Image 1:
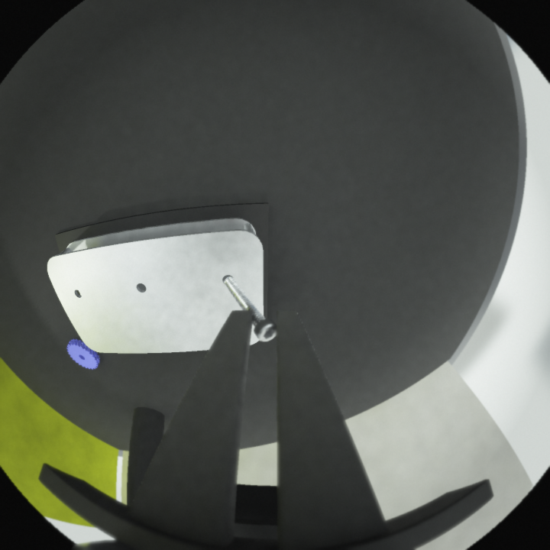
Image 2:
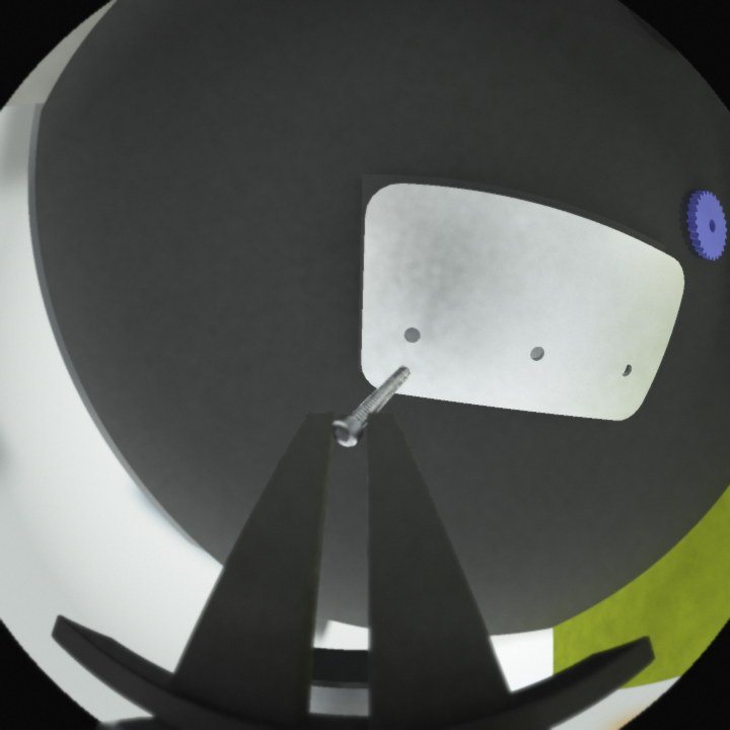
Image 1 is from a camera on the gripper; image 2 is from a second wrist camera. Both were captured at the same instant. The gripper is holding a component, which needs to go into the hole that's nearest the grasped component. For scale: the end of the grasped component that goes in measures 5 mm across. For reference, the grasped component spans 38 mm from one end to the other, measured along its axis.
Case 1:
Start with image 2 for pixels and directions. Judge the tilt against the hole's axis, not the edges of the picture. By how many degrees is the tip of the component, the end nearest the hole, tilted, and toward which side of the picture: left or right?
18° to the right
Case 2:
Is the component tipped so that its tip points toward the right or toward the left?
Its tip points toward the right.
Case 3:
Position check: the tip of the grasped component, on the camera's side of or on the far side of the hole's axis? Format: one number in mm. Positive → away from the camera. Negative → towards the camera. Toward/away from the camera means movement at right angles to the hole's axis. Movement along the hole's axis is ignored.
8
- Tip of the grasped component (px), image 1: [229, 281]
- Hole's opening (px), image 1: [228, 279]
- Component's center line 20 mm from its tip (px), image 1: [246, 305]
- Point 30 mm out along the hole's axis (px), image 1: [231, 315]
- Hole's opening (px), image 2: [412, 335]
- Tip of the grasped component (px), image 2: [404, 371]
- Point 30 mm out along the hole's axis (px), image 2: [403, 374]
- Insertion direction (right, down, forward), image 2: [0.23, -0.47, 0.85]
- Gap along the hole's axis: 15 mm
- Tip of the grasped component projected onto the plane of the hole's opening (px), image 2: [408, 353]
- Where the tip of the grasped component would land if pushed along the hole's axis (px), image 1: [227, 267]
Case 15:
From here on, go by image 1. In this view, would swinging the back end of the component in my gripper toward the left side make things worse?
No
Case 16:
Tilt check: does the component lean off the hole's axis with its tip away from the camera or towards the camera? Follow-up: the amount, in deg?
0 degrees
